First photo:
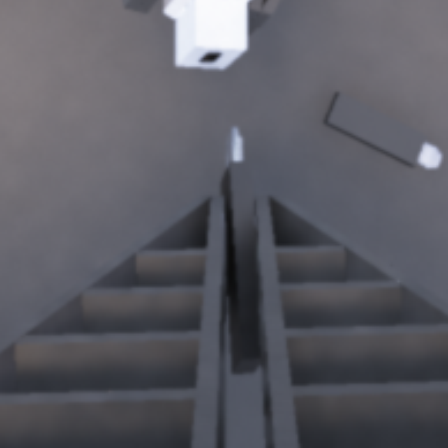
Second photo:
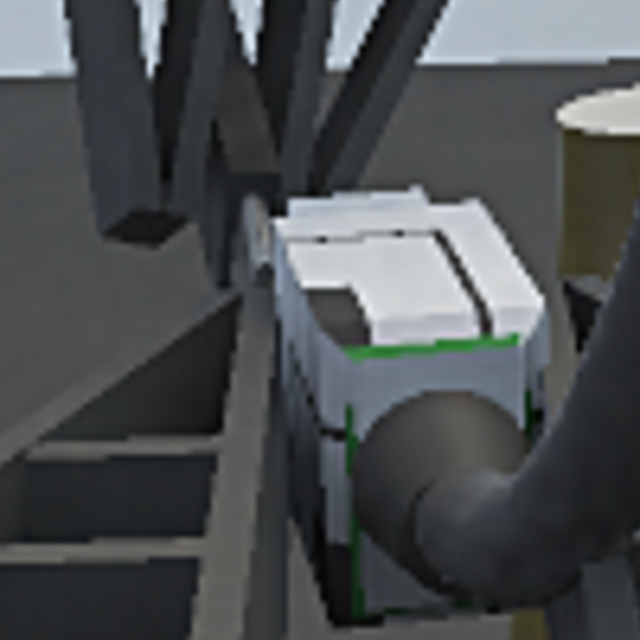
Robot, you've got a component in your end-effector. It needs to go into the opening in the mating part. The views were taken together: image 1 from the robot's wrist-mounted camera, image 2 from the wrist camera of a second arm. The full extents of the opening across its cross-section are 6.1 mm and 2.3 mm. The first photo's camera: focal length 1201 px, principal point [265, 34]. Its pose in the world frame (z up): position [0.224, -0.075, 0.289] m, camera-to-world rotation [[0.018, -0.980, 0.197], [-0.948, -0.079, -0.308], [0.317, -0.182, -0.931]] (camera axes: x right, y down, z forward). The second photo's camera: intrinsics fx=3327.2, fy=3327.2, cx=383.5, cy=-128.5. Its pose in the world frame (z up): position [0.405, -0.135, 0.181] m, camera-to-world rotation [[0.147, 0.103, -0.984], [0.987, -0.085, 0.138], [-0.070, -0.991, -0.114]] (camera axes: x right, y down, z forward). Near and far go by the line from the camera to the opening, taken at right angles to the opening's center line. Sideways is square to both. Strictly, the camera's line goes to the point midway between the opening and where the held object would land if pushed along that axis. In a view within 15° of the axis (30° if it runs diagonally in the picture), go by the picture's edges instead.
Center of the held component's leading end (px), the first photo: [232, 132]
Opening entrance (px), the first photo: [210, 57]
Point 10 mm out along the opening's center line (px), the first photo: [209, 134]
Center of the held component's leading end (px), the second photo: [262, 293]
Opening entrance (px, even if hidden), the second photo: [358, 298]
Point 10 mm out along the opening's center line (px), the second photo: [329, 237]
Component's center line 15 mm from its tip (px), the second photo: [227, 156]
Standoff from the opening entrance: 9.2 mm
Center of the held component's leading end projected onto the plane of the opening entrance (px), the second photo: [284, 352]
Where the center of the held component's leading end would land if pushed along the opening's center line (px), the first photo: [232, 63]

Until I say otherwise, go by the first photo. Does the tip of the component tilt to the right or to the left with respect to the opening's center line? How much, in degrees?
Left, 3 degrees

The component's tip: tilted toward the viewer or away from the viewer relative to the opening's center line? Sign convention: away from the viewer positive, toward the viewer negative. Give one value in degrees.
+11

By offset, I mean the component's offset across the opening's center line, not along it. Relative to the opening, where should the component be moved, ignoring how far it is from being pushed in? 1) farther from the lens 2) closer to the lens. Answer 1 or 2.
2

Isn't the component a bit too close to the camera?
No
